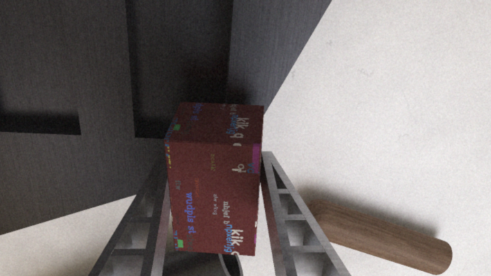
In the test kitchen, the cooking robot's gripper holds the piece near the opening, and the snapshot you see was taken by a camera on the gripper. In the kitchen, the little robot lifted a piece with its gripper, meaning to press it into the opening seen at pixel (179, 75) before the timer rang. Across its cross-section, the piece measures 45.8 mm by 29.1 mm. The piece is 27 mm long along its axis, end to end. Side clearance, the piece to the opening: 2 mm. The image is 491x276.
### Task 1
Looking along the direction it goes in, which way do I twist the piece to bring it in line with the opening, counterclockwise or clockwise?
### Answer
Twist it 4° clockwise.
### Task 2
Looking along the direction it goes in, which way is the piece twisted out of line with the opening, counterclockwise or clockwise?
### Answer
It's twisted 4° counterclockwise out of line.
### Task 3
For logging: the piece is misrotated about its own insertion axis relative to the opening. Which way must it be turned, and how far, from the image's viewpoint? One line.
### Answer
clockwise 4 degrees
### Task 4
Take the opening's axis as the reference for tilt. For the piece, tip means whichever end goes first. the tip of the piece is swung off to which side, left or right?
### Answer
right
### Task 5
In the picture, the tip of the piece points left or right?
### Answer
right
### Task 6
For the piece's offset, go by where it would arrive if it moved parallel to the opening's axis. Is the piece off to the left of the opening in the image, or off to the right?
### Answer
It's off to the right.
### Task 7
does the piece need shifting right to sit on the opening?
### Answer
no
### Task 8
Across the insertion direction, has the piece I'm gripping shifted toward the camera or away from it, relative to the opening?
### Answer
It has shifted away from the camera.
